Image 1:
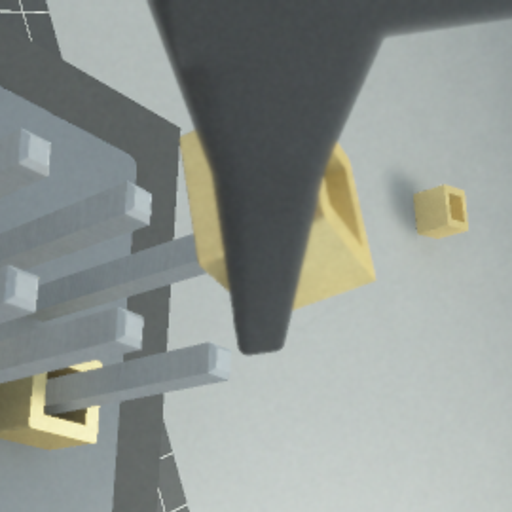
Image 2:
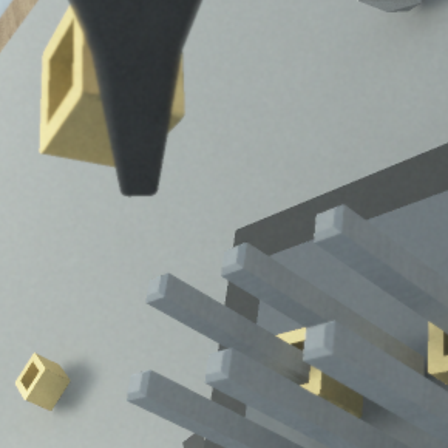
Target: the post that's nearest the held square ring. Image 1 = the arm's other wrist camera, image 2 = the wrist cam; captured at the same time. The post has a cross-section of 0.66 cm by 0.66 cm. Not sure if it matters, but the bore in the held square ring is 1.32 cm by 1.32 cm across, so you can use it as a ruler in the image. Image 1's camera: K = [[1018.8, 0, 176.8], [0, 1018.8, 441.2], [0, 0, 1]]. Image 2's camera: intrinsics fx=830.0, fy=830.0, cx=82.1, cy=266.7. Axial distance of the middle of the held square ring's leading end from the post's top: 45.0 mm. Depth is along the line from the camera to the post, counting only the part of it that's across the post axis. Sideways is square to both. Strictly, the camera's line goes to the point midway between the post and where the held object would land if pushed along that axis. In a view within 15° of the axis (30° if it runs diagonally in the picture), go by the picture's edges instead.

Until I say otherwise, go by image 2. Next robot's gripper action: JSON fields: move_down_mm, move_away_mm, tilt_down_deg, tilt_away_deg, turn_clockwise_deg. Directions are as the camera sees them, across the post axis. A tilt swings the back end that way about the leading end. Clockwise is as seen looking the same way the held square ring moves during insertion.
{"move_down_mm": 1.1, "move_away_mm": -1.3, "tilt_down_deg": -21, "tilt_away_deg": -2, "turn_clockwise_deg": -1}

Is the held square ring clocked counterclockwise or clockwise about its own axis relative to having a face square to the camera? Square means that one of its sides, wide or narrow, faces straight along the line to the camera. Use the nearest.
Counterclockwise
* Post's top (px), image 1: [25, 287]
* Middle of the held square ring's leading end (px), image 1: [221, 232]
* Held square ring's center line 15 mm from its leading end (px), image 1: [320, 192]
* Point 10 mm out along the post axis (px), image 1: [63, 274]
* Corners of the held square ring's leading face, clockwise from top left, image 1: [177, 134], [242, 203], [262, 324], [197, 266]
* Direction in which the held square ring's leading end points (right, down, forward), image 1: [-0.87, 0.27, 0.41]
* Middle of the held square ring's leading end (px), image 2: [156, 93]
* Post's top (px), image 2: [324, 220]
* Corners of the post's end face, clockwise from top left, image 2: [316, 215], [334, 208], [333, 226], [315, 233]
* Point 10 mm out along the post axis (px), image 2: [290, 196]
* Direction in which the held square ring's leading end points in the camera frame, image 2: [0.94, 0.13, 0.33]
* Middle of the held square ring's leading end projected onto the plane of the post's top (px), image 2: [325, 213]
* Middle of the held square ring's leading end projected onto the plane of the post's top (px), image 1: [25, 296]

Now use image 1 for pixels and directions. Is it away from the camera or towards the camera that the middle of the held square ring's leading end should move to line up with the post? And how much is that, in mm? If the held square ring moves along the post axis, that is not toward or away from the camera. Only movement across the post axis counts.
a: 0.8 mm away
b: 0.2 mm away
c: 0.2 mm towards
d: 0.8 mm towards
a

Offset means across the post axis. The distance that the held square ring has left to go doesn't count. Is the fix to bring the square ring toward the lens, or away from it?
Away from the lens, 0.8 mm.
